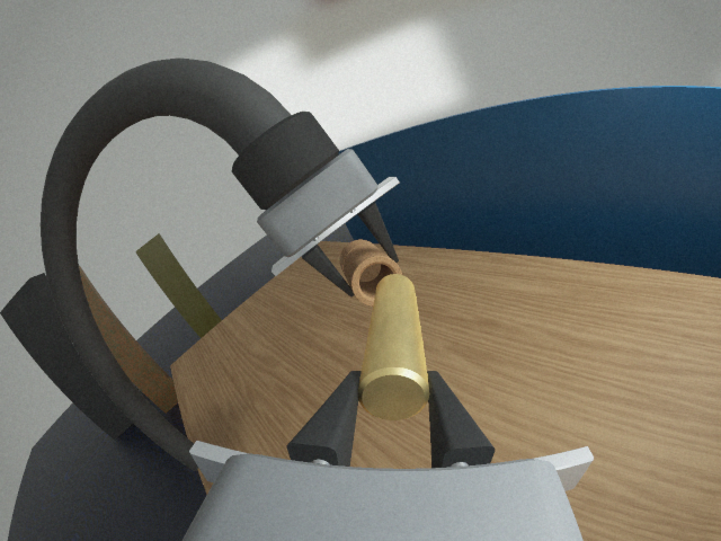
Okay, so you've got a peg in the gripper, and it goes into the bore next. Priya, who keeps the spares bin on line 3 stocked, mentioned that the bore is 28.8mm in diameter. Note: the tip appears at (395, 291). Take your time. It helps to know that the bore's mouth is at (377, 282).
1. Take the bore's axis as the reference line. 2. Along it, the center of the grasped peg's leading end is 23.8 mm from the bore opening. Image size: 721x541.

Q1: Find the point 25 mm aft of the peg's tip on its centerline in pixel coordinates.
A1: (395, 305)
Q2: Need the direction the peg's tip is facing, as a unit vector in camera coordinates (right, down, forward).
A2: [0.11, -0.30, 0.95]
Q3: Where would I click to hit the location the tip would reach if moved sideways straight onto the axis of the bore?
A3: (386, 292)
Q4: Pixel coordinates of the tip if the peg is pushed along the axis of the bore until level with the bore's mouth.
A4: (386, 281)
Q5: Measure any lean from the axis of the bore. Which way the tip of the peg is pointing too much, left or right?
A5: It points too much to the right.
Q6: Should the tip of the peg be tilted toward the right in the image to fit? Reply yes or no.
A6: no
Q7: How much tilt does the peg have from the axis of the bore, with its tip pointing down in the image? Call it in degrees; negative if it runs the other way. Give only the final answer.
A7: -2
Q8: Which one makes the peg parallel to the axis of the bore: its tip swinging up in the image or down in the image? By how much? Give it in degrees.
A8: Down, 2°
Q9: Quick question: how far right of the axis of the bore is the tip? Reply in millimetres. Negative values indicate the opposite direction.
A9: 7.0
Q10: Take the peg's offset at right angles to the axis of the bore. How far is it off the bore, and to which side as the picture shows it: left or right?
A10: 7.0 mm to the right
